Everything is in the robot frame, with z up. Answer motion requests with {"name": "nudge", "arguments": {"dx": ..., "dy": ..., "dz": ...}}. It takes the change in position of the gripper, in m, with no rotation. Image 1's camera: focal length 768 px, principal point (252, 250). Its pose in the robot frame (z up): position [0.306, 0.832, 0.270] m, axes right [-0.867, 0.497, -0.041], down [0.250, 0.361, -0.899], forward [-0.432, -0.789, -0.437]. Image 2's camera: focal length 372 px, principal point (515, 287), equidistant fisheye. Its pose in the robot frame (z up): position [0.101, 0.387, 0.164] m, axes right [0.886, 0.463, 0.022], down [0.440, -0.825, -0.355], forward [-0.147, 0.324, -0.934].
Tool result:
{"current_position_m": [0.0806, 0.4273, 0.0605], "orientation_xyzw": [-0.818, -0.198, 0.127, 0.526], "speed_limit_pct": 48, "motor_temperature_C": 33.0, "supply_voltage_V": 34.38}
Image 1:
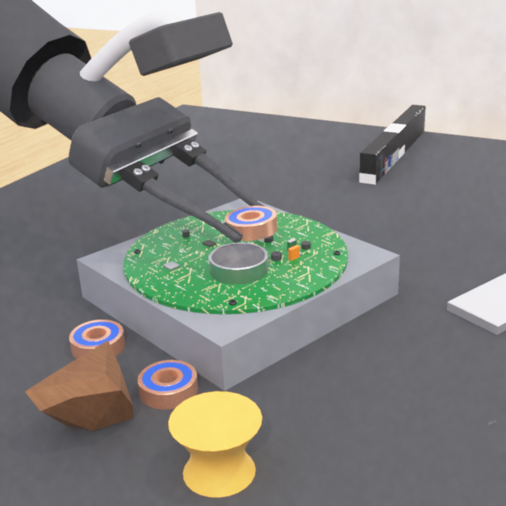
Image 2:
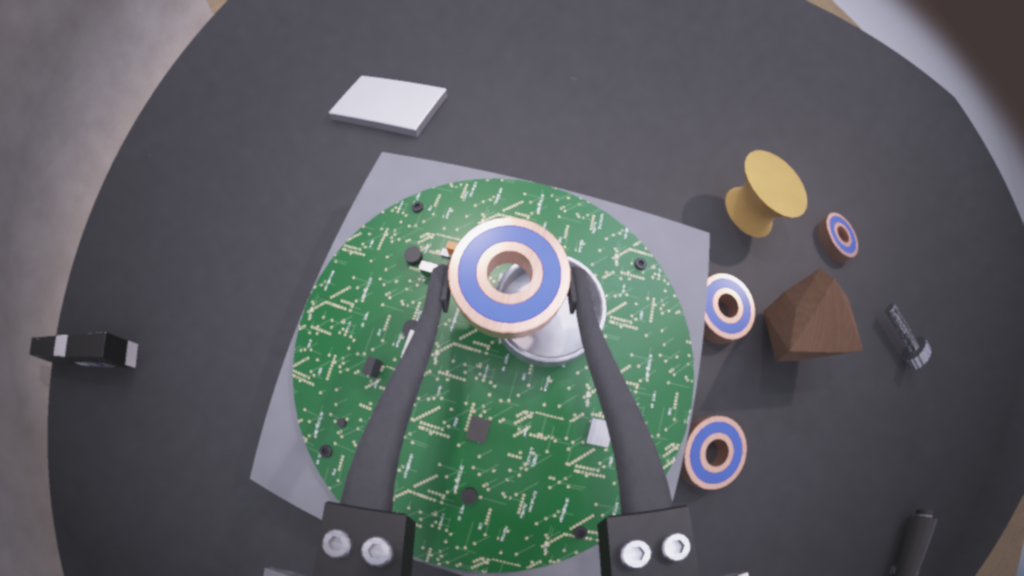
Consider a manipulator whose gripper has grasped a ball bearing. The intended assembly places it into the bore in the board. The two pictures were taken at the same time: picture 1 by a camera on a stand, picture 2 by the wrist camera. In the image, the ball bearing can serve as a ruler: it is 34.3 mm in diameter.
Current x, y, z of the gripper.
[0.0806, 0.4273, 0.0605]
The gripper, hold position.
{"name": "nudge", "arguments": {"dx": 0.0000, "dy": 0.0000, "dz": 0.0000}}
